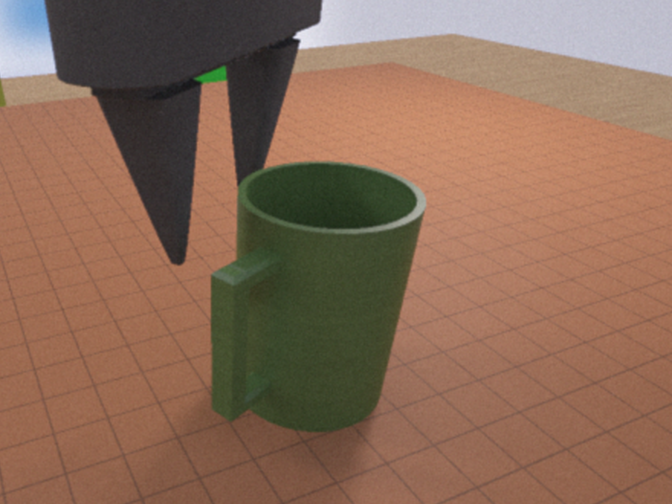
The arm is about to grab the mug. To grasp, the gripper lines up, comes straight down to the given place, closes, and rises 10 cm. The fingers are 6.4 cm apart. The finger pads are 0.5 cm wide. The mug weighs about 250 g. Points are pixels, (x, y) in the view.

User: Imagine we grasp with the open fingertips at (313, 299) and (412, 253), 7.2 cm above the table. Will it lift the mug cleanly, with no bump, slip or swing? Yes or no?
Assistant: No
